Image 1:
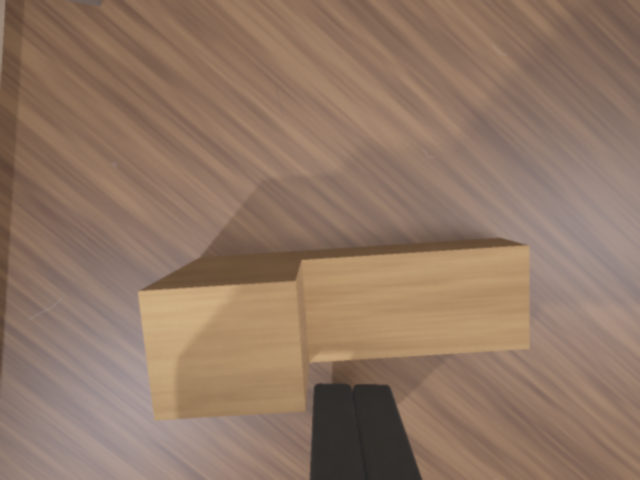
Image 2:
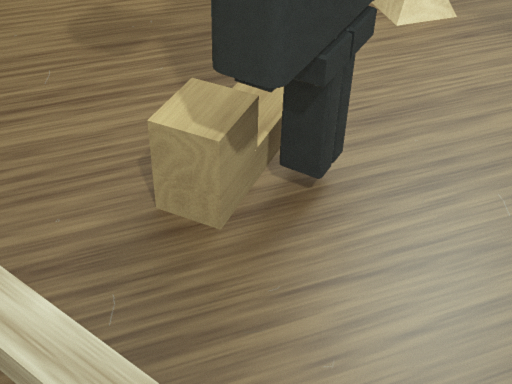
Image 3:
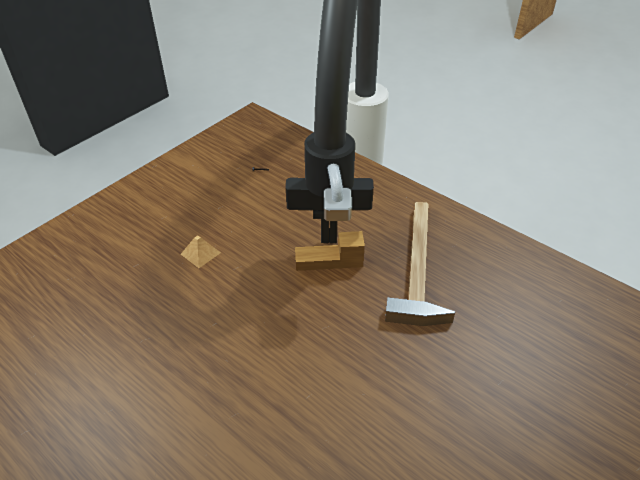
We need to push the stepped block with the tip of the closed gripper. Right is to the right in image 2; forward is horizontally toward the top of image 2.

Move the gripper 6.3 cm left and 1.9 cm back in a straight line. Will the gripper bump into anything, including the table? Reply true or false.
true
